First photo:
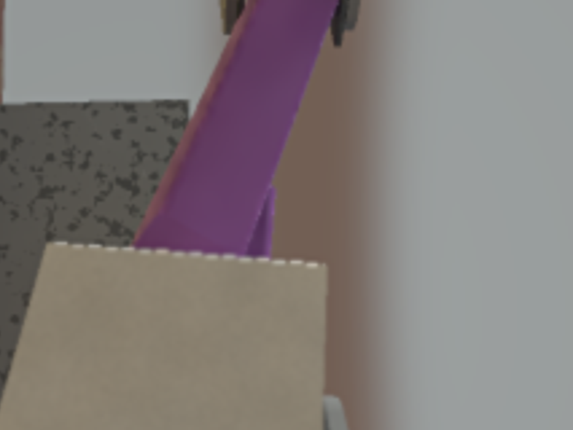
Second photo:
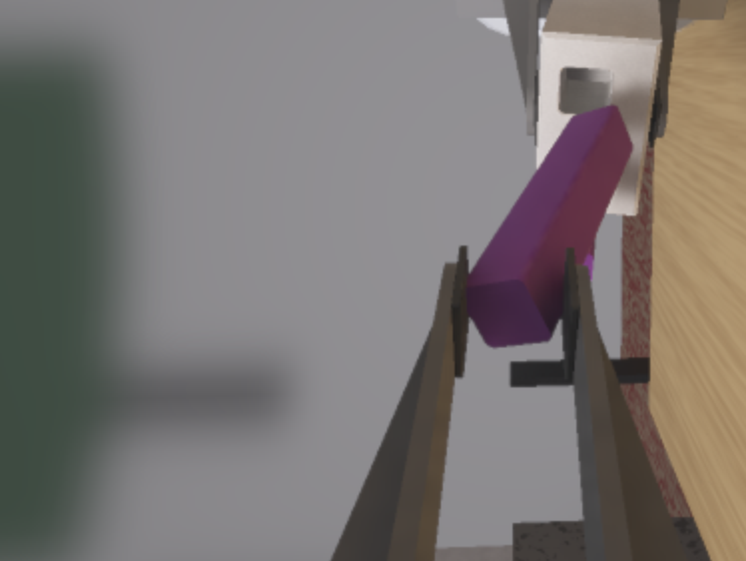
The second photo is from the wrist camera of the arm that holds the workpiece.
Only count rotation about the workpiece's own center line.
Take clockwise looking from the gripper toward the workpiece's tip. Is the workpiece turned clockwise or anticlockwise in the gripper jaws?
Anticlockwise
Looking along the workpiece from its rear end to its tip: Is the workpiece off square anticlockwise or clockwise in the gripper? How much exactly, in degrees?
Anticlockwise, 27.1°
